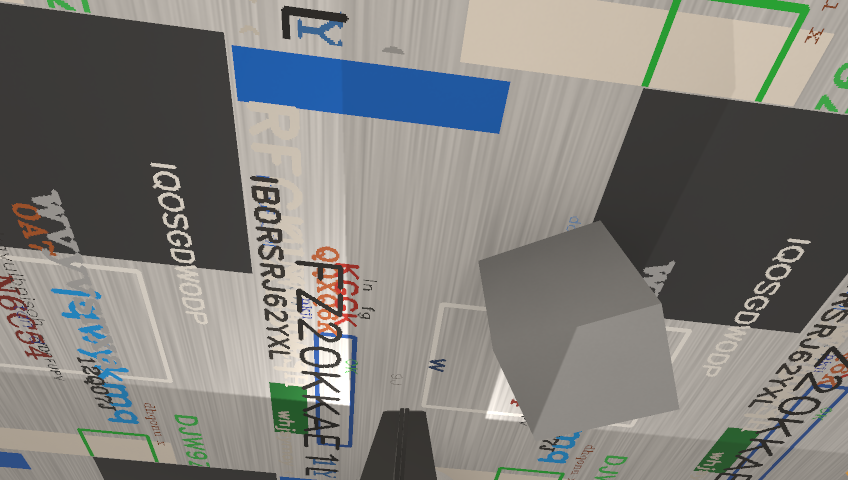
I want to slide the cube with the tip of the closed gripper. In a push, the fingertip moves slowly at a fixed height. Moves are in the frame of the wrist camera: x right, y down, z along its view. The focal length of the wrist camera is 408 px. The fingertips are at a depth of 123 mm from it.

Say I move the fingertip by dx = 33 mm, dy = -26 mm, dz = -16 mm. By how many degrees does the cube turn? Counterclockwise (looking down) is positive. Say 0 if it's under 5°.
-24
